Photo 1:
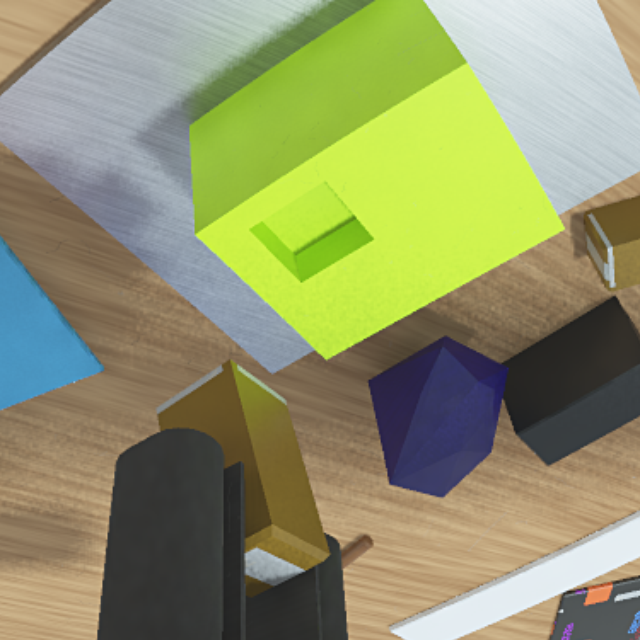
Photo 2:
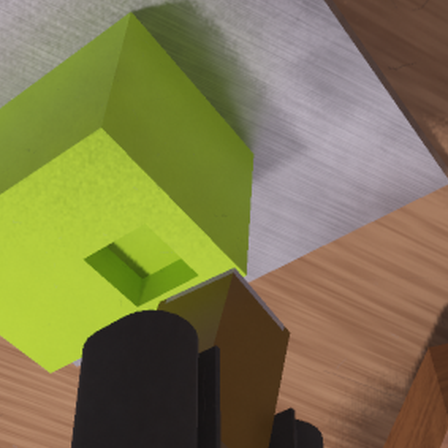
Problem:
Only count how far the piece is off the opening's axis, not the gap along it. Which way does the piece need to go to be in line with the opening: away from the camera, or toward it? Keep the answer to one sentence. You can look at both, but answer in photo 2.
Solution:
It needs to go away from the camera.
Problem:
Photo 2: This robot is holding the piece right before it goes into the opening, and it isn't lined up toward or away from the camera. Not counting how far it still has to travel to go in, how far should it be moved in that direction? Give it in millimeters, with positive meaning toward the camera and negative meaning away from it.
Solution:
-16.1 mm
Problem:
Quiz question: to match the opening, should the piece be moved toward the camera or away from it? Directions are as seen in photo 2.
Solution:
Away from it
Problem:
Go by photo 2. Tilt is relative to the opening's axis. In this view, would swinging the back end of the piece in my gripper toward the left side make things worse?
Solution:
Yes
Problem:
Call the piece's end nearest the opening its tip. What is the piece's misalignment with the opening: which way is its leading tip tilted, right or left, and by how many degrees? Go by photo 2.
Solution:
Right, 7.5 degrees
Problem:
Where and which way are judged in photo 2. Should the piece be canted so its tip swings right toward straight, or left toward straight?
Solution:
Left
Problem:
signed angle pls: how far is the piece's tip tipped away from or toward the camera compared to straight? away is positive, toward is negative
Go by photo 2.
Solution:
+2.5°
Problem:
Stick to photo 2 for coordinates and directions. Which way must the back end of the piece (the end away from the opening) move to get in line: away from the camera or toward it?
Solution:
Away from the camera
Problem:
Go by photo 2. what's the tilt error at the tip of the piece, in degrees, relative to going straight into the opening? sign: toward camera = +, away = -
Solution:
-2.5°
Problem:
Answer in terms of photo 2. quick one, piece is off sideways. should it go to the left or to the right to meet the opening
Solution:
to the left
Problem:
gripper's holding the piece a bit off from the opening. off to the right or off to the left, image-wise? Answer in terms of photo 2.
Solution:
to the right
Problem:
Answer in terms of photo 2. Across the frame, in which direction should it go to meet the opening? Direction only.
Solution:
left
